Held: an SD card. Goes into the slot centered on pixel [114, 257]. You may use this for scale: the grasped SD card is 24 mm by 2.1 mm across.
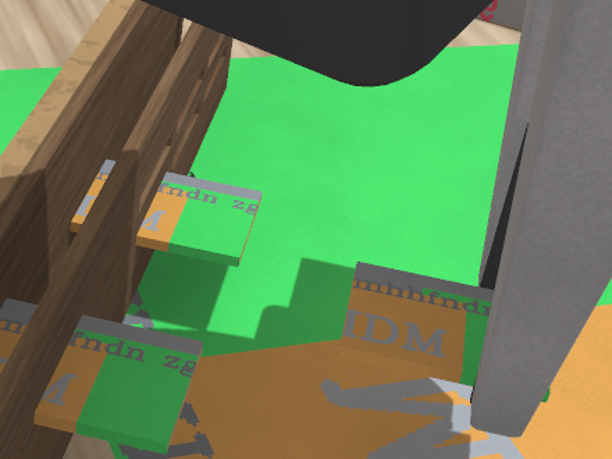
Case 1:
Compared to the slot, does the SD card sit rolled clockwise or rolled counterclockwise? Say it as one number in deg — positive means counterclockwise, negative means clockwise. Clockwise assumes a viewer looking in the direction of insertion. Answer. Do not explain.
0

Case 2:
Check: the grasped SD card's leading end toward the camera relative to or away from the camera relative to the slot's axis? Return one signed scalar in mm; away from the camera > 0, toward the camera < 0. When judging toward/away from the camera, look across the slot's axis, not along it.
-6.5

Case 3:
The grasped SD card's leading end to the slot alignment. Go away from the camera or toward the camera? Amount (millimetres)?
Away, 6.5 mm
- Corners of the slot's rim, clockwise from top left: (133, 210), (132, 226), (92, 309), (93, 291)
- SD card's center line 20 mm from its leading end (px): (472, 333)
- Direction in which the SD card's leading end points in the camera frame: [-0.97, -0.21, 0.11]
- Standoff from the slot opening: 39.9 mm
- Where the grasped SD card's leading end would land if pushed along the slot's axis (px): (107, 254)
